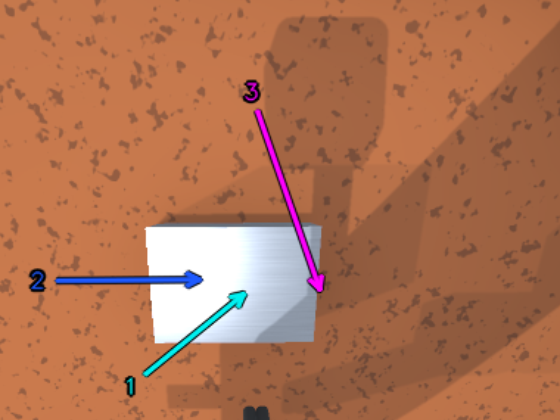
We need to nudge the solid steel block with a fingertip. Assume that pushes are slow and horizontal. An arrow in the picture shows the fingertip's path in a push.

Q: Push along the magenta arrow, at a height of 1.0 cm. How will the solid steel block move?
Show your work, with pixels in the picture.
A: The push goes from (257, 111) to (319, 289).
In the picture, it goes mostly down.
The center of mass is at (233, 281).
The push's line passes right of the center of mass.
Pushing down, right of the center of mass, turns it clockwise.
Answer: It slides, and turns clockwise by about 40° (seen from above).
